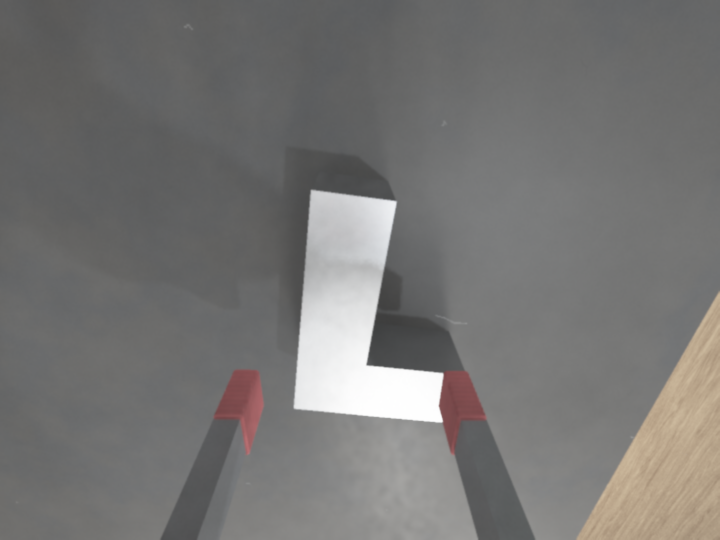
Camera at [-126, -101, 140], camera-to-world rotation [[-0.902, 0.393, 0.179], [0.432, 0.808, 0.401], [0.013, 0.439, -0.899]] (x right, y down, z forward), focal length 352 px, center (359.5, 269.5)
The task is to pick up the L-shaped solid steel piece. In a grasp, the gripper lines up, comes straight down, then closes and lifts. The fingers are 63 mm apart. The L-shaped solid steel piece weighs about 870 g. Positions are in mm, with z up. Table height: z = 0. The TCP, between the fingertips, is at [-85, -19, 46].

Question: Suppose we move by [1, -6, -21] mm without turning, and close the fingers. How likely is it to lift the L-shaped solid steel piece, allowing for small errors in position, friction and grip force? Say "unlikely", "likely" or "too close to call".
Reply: too close to call
